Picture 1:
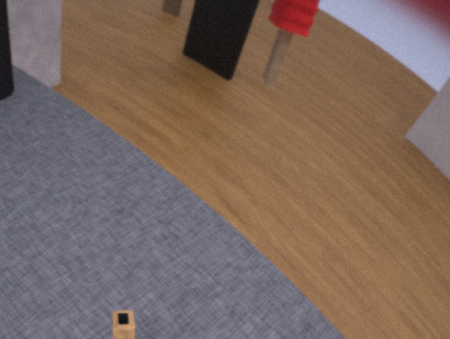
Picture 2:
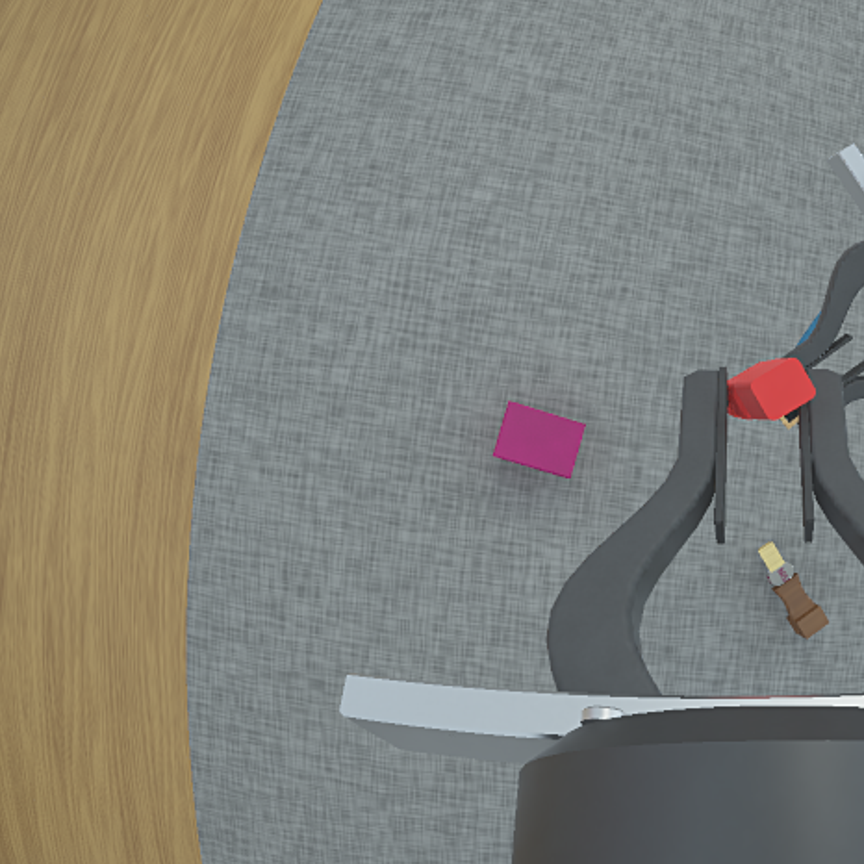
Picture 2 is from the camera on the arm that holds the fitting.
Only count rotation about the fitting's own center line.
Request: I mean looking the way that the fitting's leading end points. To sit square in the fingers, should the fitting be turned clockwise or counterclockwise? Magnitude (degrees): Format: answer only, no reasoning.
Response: clockwise, 29.6 deg
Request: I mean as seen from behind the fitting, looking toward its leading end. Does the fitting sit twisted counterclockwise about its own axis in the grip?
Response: yes
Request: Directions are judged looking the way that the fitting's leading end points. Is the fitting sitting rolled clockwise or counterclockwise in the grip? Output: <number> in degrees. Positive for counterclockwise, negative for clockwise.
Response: +29.6
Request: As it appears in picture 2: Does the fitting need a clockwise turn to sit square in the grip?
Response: yes
